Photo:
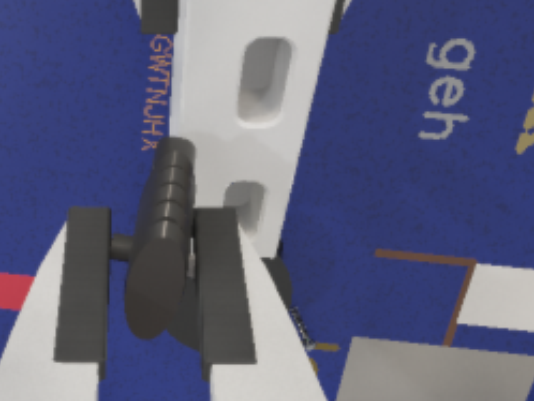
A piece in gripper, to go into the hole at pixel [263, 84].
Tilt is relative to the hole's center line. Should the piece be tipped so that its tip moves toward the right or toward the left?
Its tip should move toward the left.
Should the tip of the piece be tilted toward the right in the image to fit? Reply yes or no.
no
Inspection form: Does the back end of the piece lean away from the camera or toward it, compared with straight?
The back end leans 2° toward the camera.
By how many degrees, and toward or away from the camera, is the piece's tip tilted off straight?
2 degrees, away from the camera.
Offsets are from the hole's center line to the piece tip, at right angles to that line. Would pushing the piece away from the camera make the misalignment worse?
Yes
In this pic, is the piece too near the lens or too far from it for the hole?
Too far
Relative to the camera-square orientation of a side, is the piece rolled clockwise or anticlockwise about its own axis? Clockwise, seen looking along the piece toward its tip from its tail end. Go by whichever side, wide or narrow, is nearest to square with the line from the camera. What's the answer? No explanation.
clockwise
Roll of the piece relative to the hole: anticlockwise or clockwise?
clockwise
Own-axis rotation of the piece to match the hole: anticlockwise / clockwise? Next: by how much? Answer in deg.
7 degrees anticlockwise
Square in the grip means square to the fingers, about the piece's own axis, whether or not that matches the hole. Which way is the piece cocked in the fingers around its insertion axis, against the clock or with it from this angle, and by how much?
With the clock, 7°
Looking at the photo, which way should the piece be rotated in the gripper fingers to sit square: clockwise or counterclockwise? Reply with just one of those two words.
counterclockwise
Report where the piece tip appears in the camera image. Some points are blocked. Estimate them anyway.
[171, 170]
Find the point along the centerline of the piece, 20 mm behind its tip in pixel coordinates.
[163, 225]
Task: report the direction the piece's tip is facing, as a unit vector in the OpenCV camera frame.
[0.14, -0.72, 0.68]
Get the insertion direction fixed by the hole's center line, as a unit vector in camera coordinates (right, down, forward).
[0.02, -0.73, 0.68]
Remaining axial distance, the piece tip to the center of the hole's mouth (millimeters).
7.4 mm
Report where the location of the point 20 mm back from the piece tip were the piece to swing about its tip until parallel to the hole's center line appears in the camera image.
[174, 225]
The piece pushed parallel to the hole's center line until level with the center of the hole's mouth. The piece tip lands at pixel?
[170, 152]
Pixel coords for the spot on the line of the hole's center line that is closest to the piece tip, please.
[268, 102]
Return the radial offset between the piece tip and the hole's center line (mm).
28.9
